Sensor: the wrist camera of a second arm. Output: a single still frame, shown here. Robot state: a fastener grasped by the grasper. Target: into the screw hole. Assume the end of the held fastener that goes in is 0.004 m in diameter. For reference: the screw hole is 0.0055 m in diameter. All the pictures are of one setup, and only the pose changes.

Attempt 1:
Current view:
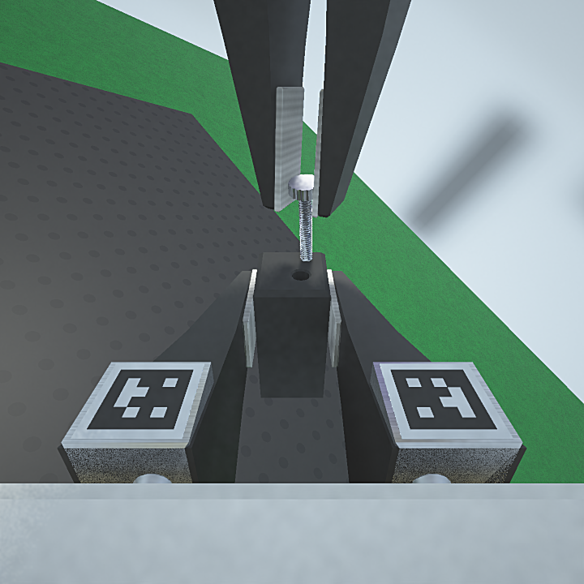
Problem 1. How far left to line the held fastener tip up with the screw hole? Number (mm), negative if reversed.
2

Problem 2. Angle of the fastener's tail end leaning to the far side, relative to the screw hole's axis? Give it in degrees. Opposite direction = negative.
-8
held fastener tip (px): (306, 258)
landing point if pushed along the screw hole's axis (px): (306, 259)

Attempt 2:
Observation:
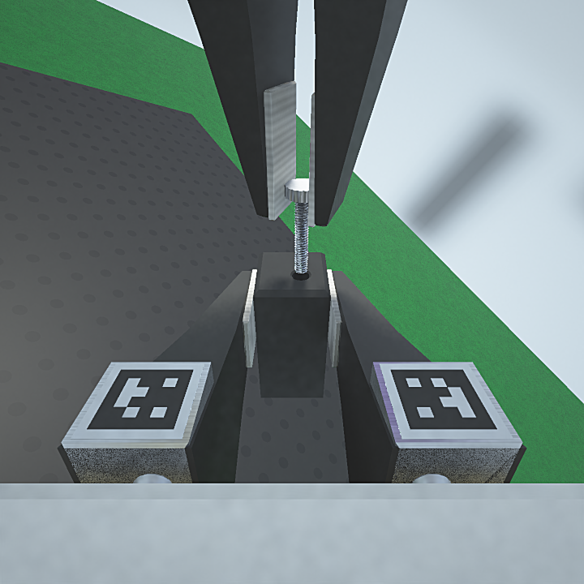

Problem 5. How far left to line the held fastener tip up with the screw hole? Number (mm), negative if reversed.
0

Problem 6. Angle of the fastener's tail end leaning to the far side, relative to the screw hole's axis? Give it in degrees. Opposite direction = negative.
0
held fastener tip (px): (300, 270)
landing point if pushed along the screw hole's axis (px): (300, 274)

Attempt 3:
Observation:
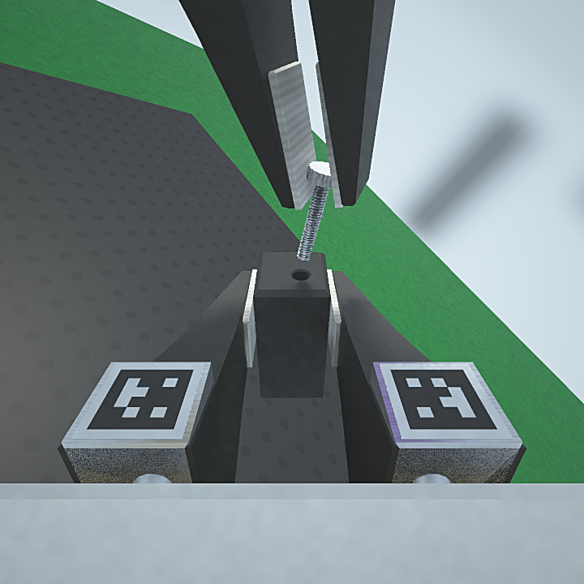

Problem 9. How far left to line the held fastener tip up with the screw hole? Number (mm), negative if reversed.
1

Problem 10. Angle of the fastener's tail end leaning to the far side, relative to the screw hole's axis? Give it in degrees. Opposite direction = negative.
-2
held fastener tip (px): (303, 257)
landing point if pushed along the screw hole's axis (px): (302, 277)

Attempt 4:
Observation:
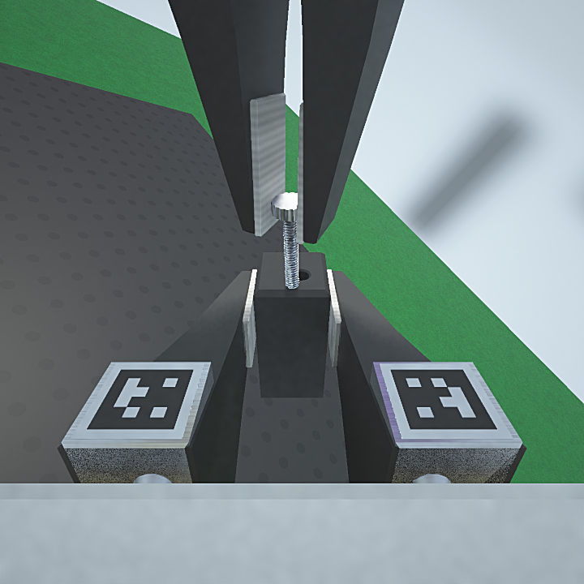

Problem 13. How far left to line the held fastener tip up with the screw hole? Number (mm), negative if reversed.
-3

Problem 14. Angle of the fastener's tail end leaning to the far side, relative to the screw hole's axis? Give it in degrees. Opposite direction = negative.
-4
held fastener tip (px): (292, 285)
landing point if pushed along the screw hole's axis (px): (292, 285)

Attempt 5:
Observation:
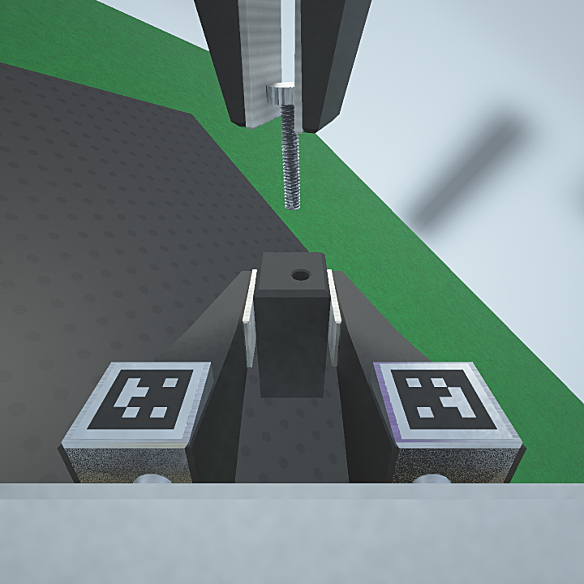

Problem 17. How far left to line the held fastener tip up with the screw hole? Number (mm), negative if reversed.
-2

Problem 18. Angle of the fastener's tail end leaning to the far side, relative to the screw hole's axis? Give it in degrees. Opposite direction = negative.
1
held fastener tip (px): (292, 207)
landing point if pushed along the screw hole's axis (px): (292, 290)

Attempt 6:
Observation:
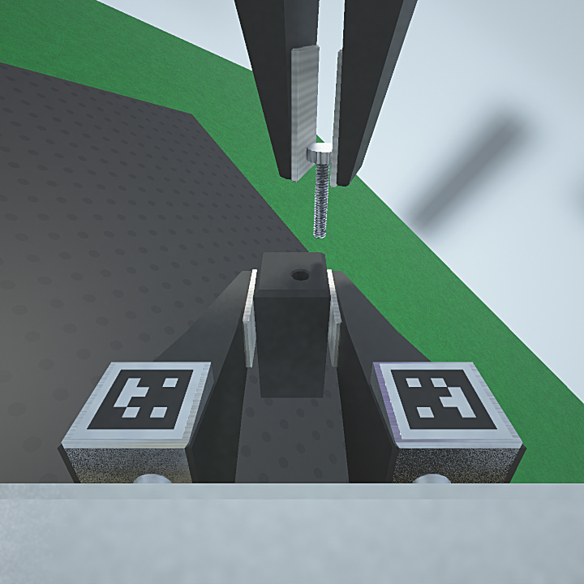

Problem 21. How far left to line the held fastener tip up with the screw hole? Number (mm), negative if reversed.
5

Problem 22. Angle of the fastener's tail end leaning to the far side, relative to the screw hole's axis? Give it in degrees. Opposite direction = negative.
0
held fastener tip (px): (319, 235)
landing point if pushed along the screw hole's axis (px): (318, 258)

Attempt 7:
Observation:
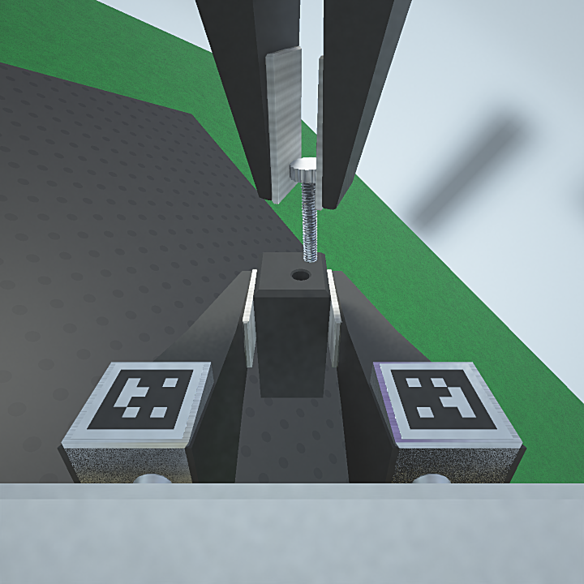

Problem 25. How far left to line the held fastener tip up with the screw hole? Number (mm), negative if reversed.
3

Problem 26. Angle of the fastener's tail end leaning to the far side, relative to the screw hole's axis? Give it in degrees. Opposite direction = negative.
0
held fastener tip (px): (310, 259)
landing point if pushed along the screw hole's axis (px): (309, 284)

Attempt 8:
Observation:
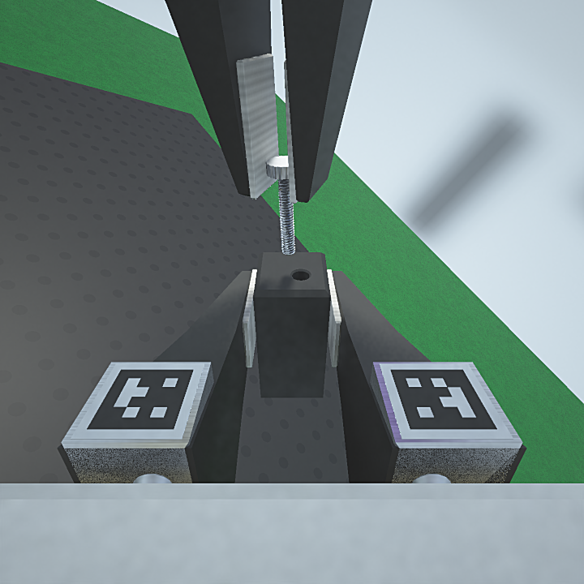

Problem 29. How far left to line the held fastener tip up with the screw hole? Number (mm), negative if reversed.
-4

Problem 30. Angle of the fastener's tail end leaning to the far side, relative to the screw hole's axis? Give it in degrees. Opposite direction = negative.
0
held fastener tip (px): (288, 252)
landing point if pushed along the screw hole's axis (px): (288, 272)
